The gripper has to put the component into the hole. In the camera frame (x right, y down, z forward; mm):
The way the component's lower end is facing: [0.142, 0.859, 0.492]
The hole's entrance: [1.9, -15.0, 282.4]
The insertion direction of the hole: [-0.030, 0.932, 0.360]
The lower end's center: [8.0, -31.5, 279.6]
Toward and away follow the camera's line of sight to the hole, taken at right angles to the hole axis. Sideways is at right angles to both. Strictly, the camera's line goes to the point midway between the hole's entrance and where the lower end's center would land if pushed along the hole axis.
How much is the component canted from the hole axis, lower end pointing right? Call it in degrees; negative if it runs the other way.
10
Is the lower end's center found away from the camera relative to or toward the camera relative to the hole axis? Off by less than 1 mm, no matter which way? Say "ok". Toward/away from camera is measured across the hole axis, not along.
away
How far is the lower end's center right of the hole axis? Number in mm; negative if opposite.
6
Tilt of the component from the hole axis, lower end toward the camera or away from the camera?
away
